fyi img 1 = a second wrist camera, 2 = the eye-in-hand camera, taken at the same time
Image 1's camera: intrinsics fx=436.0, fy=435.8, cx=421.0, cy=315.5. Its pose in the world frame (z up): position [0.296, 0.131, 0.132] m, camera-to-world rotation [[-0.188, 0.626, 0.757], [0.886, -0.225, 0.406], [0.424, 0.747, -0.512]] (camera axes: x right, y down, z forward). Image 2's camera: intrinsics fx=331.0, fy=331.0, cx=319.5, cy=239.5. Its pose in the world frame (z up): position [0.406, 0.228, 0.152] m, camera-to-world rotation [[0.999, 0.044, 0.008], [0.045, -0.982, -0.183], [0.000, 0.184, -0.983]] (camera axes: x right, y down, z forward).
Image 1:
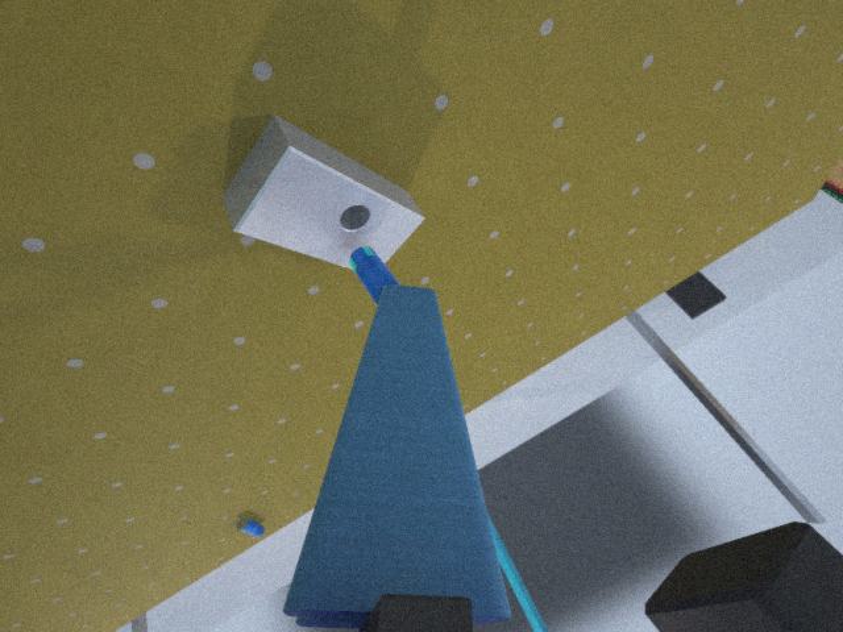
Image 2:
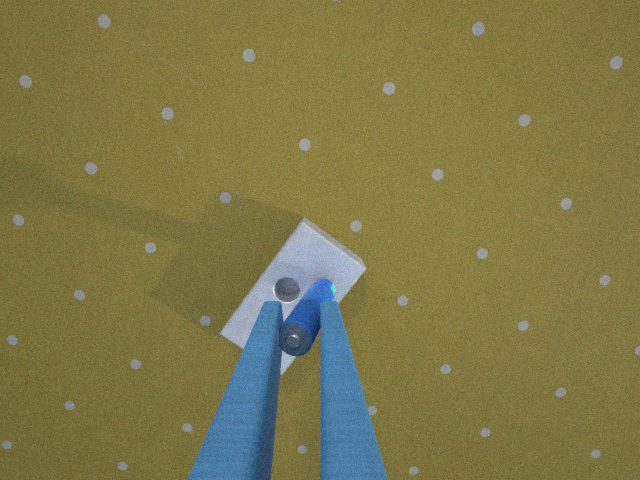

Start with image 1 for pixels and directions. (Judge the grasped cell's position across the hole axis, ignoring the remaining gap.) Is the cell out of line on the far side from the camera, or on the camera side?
On the far side from the camera, 14.8 mm.

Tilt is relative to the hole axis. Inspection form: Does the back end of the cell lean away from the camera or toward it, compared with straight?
The back end leans 10° toward the camera.

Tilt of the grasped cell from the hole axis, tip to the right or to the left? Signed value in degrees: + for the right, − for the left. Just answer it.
-5

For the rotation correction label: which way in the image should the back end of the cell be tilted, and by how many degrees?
Left, 5°
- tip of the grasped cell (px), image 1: (362, 258)
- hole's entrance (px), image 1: (355, 218)
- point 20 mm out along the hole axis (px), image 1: (376, 257)
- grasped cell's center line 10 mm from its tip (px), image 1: (372, 272)
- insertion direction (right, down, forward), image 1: [-0.42, -0.75, 0.51]
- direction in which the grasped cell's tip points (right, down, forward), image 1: [-0.46, -0.61, 0.65]
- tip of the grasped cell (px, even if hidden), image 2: (323, 290)
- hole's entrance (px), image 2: (286, 290)
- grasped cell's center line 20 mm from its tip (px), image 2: (312, 308)
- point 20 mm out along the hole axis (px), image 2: (281, 308)
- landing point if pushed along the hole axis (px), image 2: (323, 286)
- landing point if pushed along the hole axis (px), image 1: (358, 249)

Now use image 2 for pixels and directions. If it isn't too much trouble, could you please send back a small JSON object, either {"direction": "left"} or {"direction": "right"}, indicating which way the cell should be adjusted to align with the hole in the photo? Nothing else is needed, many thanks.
{"direction": "left"}

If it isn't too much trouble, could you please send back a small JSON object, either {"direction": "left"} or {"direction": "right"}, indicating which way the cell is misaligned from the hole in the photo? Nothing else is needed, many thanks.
{"direction": "right"}
